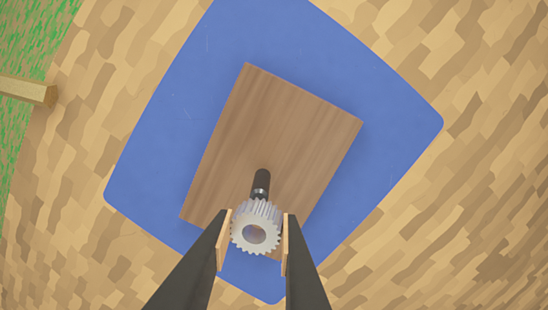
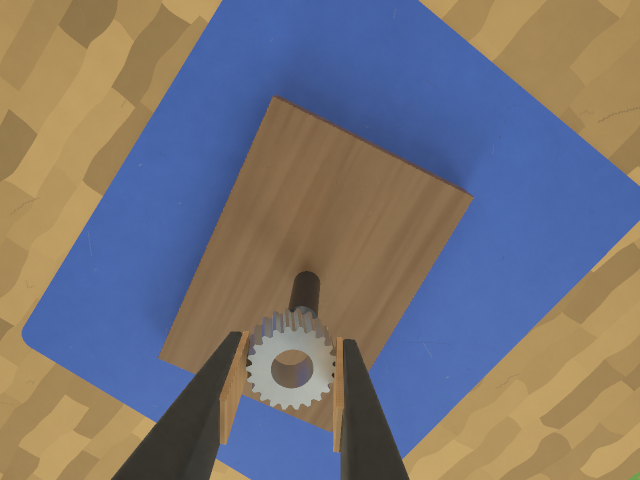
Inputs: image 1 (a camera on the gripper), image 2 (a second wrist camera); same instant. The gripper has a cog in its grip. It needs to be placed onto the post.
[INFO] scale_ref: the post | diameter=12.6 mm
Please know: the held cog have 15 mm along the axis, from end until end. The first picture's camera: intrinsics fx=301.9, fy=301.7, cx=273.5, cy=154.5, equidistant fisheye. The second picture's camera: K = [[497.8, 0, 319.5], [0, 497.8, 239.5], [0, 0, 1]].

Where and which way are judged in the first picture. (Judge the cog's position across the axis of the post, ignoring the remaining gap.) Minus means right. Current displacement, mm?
-2.6 mm
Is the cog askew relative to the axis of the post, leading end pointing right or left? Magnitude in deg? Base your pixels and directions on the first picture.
Right, 7 degrees
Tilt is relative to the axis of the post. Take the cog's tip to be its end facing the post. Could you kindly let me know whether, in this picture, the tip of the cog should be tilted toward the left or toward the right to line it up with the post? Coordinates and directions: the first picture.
The tip should be tilted toward the left.
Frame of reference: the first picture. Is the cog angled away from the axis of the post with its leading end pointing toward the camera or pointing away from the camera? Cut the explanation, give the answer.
Toward
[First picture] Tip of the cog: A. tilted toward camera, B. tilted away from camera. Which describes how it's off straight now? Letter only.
A
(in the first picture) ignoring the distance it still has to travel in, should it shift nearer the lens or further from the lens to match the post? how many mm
nearer the lens, 1.9 mm
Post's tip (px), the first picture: (258, 198)
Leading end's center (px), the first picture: (259, 219)
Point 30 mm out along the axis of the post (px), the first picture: (254, 222)
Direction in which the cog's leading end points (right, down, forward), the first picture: [0.16, -0.37, 0.92]
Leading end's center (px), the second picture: (290, 347)
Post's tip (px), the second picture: (301, 322)
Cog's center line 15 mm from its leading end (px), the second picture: (292, 368)
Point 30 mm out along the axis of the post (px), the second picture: (295, 364)
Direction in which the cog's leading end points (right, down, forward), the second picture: [-0.09, -0.25, 0.96]
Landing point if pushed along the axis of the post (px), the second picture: (295, 317)
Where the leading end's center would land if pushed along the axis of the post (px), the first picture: (262, 201)
